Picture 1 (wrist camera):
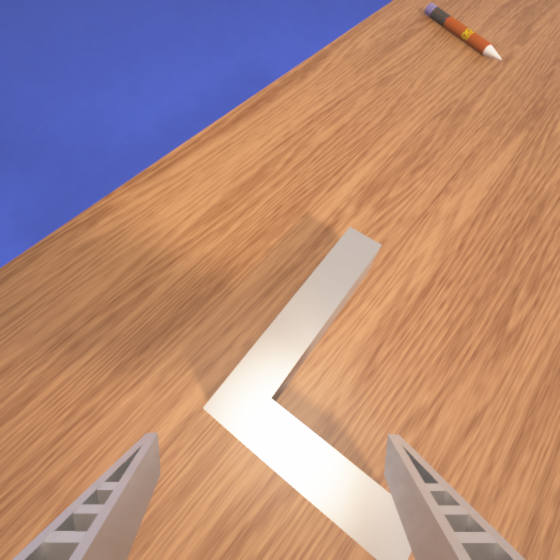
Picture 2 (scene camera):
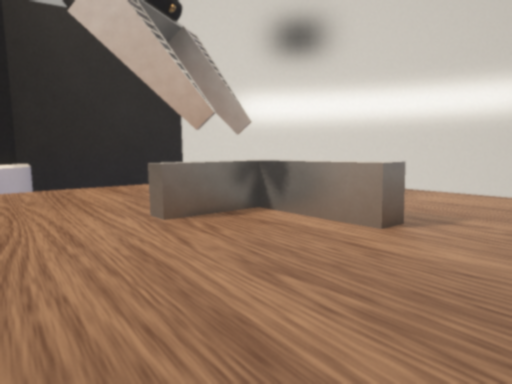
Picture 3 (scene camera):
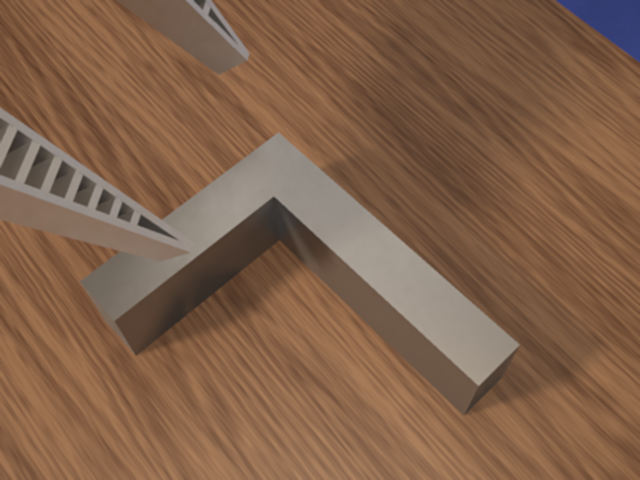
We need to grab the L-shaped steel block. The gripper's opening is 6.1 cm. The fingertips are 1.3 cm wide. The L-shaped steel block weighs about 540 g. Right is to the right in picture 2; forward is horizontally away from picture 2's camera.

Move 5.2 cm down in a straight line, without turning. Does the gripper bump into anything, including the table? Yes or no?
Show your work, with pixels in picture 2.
Path of the gripper's tip: (228, 125) to (230, 213)
Height above the table: 4.7 cm to -0.4 cm
After 1.8 cm, a finger hits the L-shaped steel block at (196, 162).
Answer: Yes
